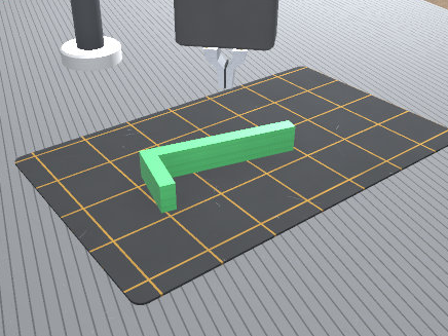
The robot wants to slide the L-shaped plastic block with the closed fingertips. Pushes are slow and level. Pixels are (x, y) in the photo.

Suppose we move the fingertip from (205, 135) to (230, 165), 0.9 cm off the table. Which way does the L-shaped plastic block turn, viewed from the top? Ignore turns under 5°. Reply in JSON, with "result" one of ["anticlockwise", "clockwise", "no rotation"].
{"result": "clockwise"}
